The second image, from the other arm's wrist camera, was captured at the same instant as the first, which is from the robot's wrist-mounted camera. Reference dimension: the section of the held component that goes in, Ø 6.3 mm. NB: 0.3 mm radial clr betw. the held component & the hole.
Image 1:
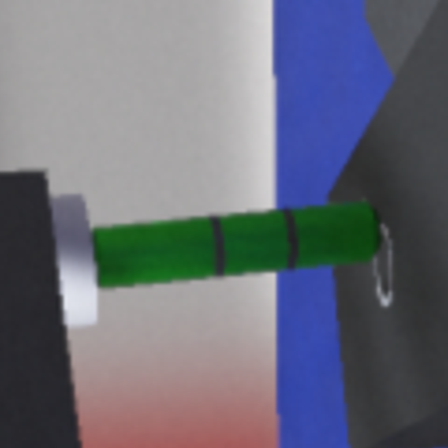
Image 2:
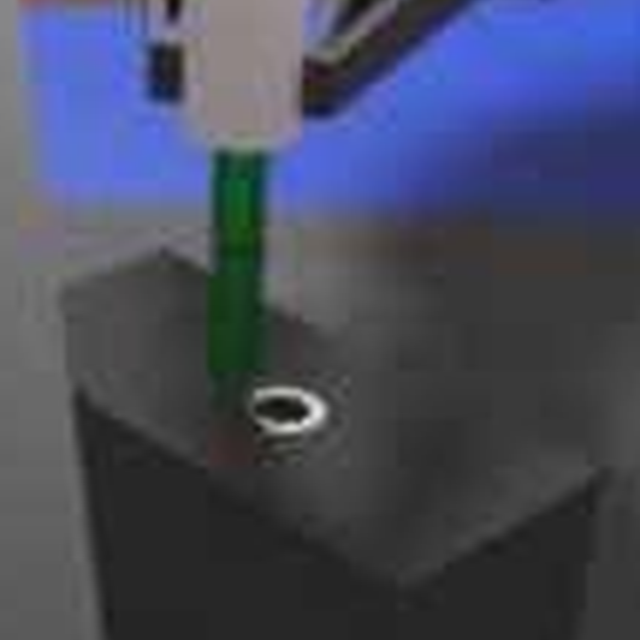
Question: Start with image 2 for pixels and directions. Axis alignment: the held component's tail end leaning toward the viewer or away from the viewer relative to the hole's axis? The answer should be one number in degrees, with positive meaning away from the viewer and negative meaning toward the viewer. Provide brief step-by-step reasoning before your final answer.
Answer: Tip at (233, 382)
30 mm back along its center line: (241, 133)
If it were straight, that would be at (247, 141)
The difference has a component of 9.0 px away from the viewer
At about 3.5 px/mm, that's 9.0 / 3.5 = 2.6 mm
Its tail end leans asin(2.6 / 30) = 5° that way, so its tip points toward the viewer
Final answer: 5

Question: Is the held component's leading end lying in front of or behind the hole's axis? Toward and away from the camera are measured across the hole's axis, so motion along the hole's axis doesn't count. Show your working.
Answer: Image 2: tip at (233, 382), hole at (284, 409)
Image 1: tip at (375, 230), hole at (384, 265)
Let g be the gap along the axis, d the offset away from image 2's camera, and s the offset to the right in image 2
s ≈ -6.0 mm
In image 2 it looks 2.6 mm out along the axis: 0.86 g + 0.51 d + 0.01 s = 2.6
In image 1 it looks 0.7 mm out along the axis: 0.98 g - 0.17 d + 0.12 s = 0.7
Solving: g = 1.8 mm, d = 2.1 mm
Final answer: behind

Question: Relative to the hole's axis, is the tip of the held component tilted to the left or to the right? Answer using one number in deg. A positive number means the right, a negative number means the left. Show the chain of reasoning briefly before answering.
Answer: Tip at (233, 382)
30 mm back along its center line: (241, 133)
If it were straight, that would be at (247, 141)
The difference has a component of 7.4 px to the left
At about 9.09 px/mm, that's 7.4 / 9.09 = 0.8 mm
Its tail end leans asin(0.8 / 30) = 2° that way, so its tip points to the right
Final answer: 2
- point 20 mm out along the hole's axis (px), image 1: (198, 278)
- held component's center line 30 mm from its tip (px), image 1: (87, 259)
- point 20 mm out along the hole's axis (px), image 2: (295, 251)
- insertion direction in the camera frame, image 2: [-0.03, 0.92, 0.39]
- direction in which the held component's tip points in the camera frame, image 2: [-0.01, 0.95, 0.31]
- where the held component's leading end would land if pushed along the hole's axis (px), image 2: (232, 395)
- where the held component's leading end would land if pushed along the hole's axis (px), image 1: (392, 229)
